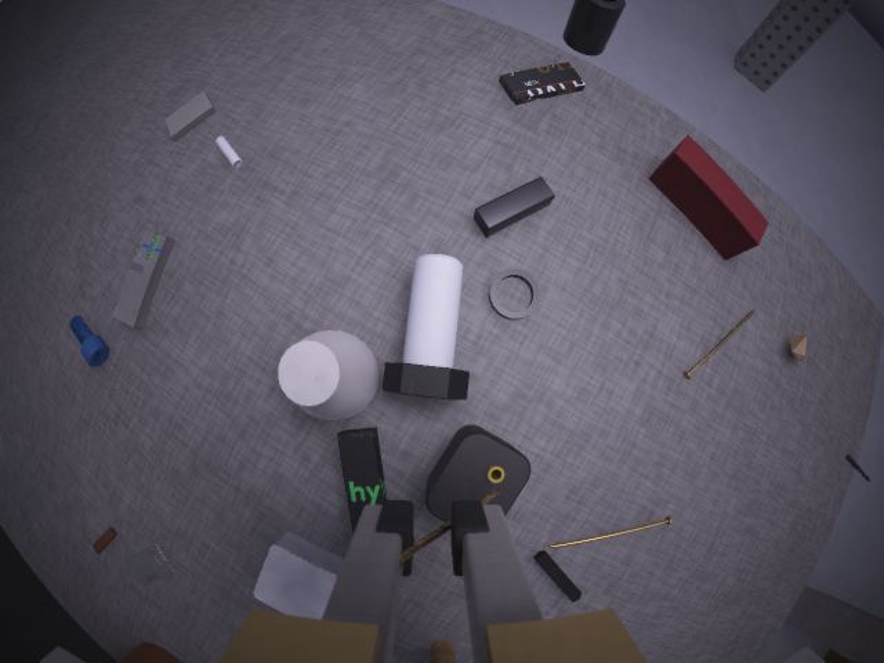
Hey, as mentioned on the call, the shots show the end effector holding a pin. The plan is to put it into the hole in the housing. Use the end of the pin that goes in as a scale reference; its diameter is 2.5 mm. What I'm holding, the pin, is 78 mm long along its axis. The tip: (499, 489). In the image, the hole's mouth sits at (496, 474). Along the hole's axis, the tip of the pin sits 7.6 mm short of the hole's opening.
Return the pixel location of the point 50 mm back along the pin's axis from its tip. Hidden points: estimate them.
(444, 528)

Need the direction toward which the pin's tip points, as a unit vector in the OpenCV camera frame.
[0.49, 0.11, 0.87]

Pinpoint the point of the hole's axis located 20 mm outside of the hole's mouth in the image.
(504, 486)

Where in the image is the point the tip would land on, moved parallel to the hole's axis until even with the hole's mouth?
(496, 484)

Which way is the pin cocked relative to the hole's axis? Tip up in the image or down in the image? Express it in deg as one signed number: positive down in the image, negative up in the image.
-0.5

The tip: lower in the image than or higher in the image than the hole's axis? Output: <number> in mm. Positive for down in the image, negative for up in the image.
4.6

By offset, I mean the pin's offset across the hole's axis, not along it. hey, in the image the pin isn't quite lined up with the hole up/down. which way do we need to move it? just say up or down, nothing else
up

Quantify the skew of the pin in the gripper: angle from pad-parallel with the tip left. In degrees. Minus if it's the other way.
-29.1

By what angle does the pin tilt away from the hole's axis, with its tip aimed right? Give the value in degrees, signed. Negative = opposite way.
29.0

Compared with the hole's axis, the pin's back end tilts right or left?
left
